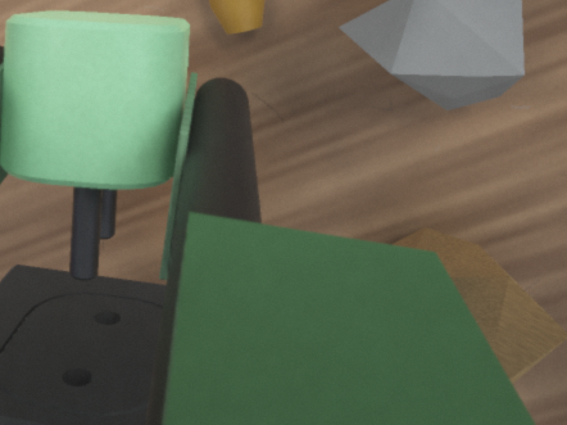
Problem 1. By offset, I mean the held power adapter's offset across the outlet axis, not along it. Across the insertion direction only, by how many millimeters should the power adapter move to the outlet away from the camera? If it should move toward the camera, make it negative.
+2.6 mm
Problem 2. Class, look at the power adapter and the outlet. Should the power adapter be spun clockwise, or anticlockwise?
clockwise
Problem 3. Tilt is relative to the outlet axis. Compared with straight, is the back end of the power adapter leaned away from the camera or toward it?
Away from the camera
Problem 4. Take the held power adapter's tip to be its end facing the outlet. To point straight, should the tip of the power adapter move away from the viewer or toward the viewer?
away
